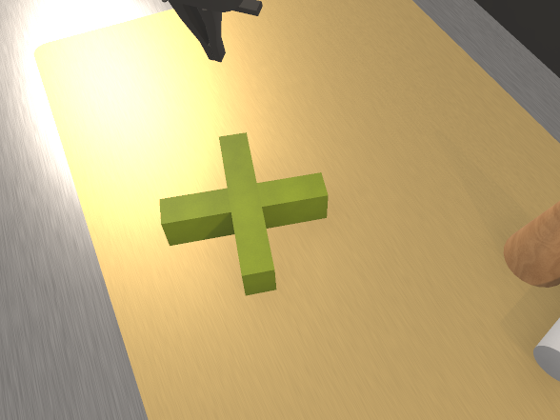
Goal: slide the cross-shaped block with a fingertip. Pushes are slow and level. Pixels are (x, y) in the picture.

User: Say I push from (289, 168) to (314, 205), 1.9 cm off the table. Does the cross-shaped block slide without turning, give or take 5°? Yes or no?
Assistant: No
